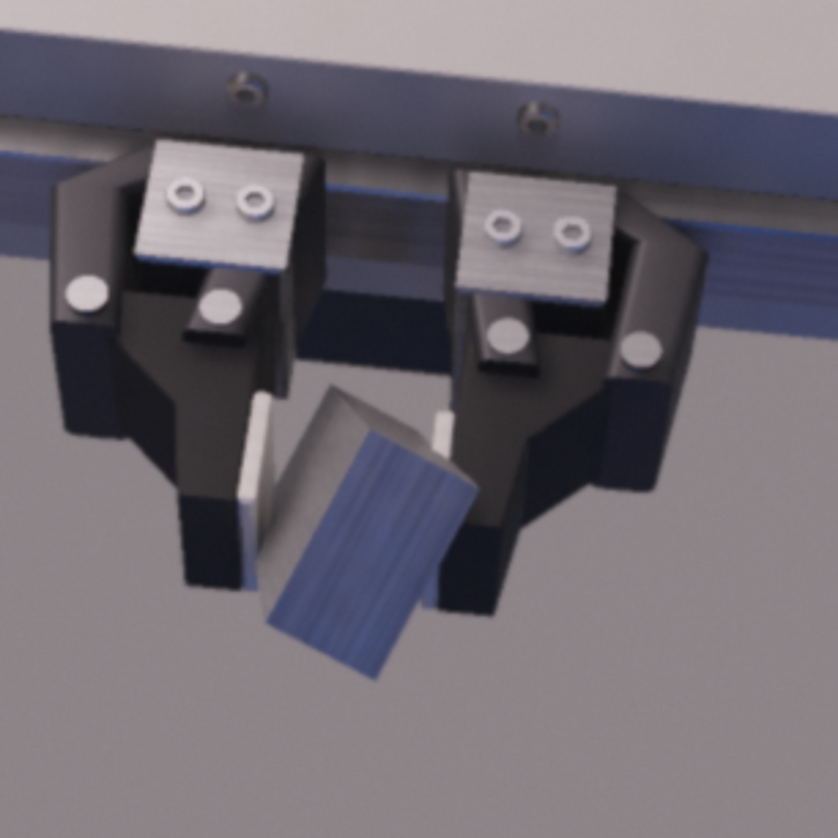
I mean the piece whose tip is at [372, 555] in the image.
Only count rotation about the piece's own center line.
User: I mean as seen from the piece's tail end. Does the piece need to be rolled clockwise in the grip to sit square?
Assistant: yes

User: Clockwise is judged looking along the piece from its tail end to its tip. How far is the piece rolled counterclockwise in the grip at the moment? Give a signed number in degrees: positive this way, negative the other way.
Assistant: 23
